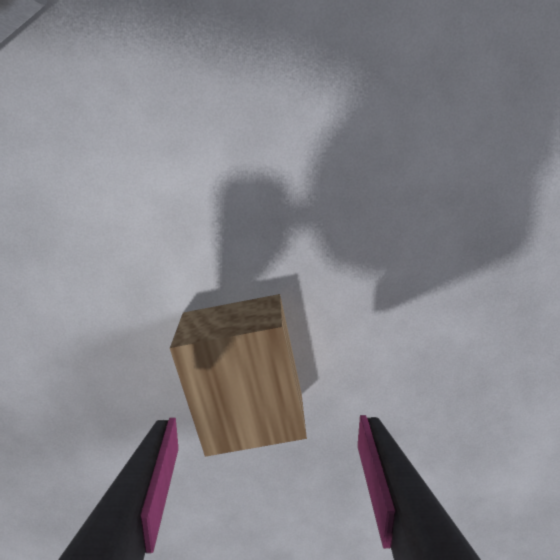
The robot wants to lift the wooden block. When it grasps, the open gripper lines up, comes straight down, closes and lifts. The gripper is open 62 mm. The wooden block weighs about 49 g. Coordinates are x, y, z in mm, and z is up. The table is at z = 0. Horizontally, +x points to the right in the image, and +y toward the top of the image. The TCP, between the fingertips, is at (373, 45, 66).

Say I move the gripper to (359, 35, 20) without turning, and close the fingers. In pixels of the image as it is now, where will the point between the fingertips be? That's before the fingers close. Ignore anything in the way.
(234, 378)

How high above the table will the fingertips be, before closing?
20 mm

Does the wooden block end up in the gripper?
Yes

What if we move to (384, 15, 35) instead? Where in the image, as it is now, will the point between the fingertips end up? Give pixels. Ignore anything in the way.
(294, 437)

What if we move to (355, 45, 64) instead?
(215, 427)

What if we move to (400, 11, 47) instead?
(335, 465)
